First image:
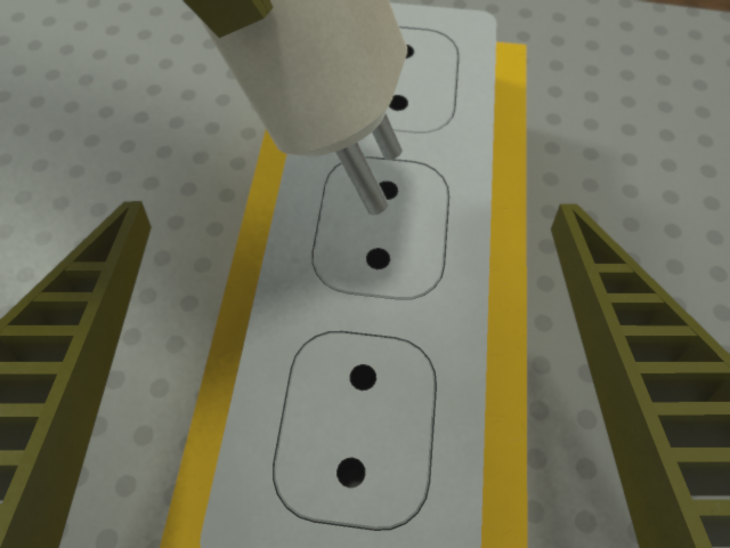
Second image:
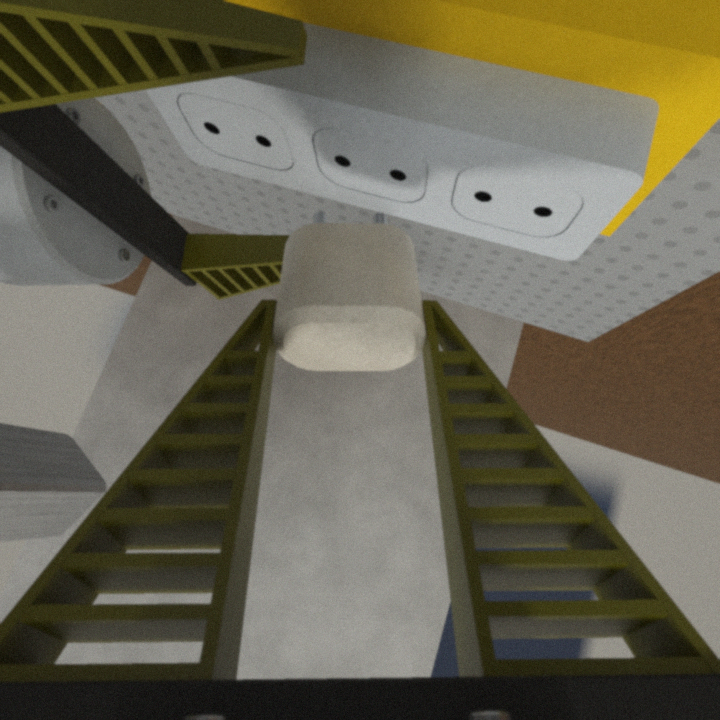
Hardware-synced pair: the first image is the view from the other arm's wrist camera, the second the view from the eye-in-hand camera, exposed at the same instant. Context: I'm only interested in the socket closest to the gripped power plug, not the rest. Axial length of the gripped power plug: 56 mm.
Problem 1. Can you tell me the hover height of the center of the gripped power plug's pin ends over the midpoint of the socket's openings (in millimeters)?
18

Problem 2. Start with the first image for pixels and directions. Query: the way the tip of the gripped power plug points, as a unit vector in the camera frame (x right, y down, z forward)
[0.41, 0.70, 0.59]

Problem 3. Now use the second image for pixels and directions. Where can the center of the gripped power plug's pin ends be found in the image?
(349, 217)

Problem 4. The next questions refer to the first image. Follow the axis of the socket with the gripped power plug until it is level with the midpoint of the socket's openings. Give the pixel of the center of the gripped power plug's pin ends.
(384, 226)

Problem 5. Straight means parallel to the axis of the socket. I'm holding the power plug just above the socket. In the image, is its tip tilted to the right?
Yes

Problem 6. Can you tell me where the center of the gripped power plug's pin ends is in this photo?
(386, 181)

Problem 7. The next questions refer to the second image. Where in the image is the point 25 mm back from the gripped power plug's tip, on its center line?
(349, 266)

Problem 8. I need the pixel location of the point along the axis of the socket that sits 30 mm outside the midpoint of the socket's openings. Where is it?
(340, 249)

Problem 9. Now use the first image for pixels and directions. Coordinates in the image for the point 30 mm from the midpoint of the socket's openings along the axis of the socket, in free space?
(387, 141)

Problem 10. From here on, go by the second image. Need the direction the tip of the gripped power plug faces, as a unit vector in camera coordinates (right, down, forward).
[-0.01, -0.76, 0.65]

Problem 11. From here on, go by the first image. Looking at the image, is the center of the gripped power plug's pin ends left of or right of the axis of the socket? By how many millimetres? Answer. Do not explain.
0 mm

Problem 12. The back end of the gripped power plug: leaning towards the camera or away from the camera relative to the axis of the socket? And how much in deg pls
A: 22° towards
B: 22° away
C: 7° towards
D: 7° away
B

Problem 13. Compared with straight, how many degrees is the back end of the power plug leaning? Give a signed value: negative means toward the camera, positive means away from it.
+22°

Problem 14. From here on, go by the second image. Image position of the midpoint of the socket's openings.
(369, 168)

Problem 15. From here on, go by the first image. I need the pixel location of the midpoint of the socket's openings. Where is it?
(382, 223)

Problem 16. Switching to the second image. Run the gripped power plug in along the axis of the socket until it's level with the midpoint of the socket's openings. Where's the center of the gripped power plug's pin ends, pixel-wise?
(367, 168)

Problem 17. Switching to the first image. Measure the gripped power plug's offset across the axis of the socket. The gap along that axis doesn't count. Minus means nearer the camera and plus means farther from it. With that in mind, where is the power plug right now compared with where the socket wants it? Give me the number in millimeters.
-1 mm

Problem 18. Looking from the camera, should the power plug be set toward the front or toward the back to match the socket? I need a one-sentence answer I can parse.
It should be set toward the back.

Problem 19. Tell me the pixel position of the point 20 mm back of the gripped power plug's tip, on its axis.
(345, 96)

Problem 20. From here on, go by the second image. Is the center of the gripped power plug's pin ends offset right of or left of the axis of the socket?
left

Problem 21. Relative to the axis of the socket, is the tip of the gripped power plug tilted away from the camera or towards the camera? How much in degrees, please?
32° away

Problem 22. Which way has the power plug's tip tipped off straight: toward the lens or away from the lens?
Away from the lens, by 32°.
